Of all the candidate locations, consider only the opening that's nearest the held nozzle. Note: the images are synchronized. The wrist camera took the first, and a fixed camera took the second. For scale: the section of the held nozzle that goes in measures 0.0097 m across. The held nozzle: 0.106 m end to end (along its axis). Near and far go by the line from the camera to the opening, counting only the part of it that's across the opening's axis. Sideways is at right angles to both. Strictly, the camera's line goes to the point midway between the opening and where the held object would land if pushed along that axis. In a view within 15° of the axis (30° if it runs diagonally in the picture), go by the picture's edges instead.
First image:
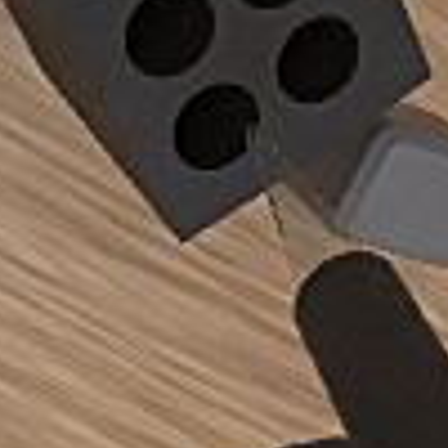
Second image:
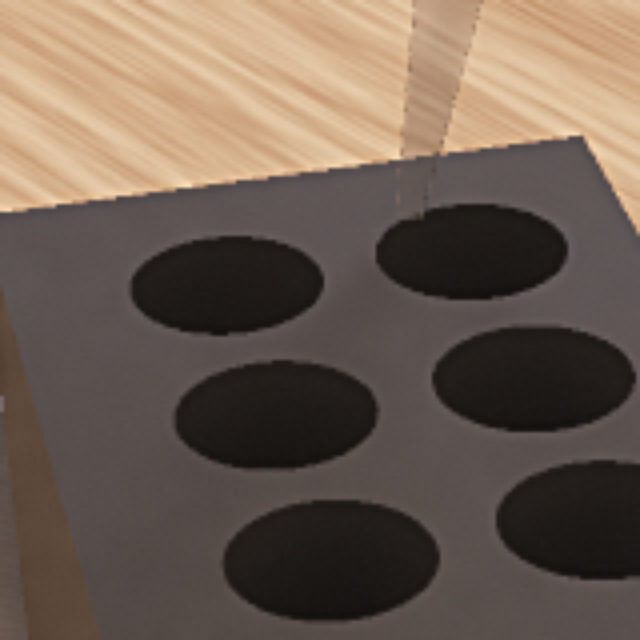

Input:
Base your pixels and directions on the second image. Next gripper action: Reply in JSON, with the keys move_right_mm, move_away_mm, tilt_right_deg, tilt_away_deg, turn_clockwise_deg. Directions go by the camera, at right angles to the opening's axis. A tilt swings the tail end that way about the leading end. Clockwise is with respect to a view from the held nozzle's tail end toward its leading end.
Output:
{"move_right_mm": 4.3, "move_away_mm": -1.3, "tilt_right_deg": -10, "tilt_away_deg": 3, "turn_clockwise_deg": 0}
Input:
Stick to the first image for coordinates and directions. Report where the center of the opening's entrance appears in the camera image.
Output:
(216, 127)
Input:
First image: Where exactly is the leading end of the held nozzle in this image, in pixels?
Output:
(252, 130)
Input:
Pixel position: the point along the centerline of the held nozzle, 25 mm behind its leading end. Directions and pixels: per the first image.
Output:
(294, 205)
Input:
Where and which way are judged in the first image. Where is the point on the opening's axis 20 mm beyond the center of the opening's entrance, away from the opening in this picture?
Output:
(273, 183)
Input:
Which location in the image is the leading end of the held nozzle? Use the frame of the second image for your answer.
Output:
(409, 212)
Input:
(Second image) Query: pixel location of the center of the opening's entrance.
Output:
(471, 251)
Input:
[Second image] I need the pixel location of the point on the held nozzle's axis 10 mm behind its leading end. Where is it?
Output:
(432, 85)
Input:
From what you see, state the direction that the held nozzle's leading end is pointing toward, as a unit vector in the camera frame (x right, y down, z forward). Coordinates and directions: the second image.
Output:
[-0.15, 0.72, 0.68]
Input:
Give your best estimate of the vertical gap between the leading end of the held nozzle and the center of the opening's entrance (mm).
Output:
2.4
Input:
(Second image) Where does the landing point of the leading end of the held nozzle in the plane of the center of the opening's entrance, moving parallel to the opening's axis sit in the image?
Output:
(410, 242)
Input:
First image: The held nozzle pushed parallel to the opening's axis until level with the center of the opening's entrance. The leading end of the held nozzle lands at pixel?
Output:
(245, 124)
